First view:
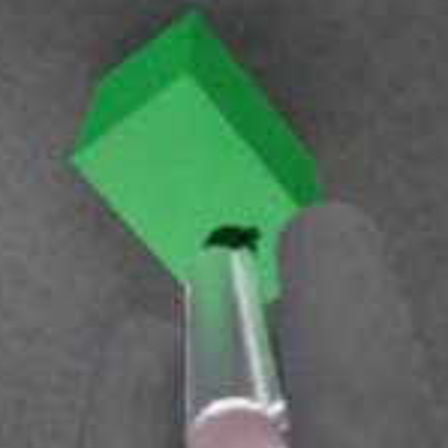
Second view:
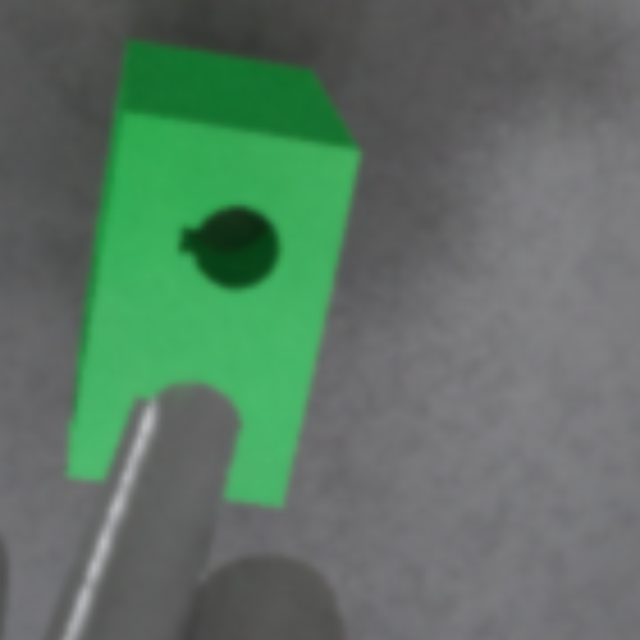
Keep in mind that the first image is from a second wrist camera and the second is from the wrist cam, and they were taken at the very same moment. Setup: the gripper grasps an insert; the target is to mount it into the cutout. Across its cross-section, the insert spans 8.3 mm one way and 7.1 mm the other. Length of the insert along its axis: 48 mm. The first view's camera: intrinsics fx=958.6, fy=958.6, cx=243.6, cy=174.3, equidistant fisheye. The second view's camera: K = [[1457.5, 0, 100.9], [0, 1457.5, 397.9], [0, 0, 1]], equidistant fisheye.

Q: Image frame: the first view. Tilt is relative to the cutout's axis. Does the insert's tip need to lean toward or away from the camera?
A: It needs to lean toward the camera.
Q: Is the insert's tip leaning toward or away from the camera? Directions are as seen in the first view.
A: It's leaning away from the camera.
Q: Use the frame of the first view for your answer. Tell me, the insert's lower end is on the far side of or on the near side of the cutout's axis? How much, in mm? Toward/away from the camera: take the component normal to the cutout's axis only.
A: near side, 7.7 mm
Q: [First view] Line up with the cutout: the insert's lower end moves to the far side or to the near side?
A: far side
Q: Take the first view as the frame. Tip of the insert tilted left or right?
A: Left
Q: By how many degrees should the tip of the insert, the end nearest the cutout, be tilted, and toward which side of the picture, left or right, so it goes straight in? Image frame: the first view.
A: 1.8° to the right
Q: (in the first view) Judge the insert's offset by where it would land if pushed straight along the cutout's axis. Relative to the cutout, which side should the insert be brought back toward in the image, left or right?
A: Right
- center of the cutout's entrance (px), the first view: (230, 249)
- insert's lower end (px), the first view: (217, 274)
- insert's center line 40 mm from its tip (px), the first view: (231, 405)
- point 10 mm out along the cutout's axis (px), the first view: (231, 284)
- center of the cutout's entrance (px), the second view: (236, 248)
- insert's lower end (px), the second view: (194, 419)
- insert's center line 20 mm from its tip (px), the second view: (142, 588)
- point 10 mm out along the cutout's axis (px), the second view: (244, 286)
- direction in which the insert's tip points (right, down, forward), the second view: [0.22, -0.53, 0.82]
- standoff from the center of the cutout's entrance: 21.1 mm
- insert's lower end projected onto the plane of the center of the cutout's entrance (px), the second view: (186, 319)
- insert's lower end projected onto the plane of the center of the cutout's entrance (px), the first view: (217, 200)
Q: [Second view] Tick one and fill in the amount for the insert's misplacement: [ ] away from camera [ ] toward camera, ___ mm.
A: Away from camera, 5.9 mm
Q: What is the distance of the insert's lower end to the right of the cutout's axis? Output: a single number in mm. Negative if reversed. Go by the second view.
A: -5.3
